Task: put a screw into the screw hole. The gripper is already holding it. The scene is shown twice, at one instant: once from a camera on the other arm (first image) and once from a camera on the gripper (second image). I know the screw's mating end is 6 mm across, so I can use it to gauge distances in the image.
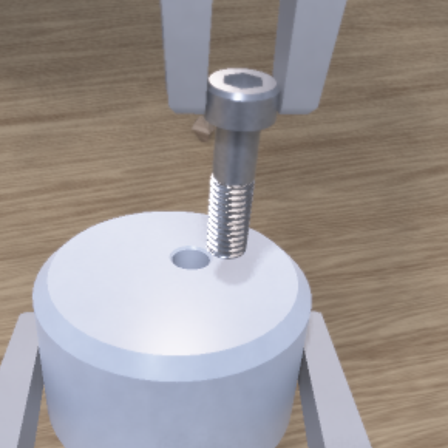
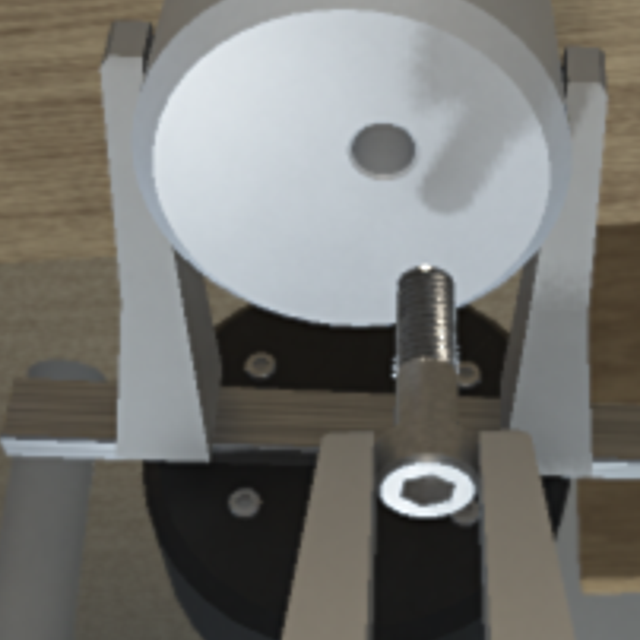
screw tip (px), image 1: (226, 248)
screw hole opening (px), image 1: (191, 257)
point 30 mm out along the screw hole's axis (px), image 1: (199, 76)
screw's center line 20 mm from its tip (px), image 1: (239, 119)
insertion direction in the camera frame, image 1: [-0.03, 0.82, 0.57]
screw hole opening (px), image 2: (383, 152)
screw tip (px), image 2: (425, 284)
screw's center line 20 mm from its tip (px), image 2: (427, 444)
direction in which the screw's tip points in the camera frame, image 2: [-0.03, -0.76, 0.65]
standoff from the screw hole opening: 8.3 mm
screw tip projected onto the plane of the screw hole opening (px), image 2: (425, 231)
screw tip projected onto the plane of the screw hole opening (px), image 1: (222, 293)
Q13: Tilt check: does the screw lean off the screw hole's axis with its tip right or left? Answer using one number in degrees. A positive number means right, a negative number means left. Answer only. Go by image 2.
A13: 0
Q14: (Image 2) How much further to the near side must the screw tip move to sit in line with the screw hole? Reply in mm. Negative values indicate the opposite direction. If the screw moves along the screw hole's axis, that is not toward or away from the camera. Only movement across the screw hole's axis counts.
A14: +10.1
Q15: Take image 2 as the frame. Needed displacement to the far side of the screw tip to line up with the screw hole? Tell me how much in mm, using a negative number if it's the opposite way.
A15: -10.1
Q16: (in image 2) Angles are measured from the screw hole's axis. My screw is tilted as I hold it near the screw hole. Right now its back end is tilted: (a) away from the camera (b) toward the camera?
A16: a
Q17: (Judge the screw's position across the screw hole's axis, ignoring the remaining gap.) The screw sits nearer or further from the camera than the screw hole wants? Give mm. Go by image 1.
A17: Nearer, 9.6 mm.
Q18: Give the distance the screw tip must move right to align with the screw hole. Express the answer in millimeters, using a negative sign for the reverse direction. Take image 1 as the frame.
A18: -5.4
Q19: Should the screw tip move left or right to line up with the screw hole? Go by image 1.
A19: left
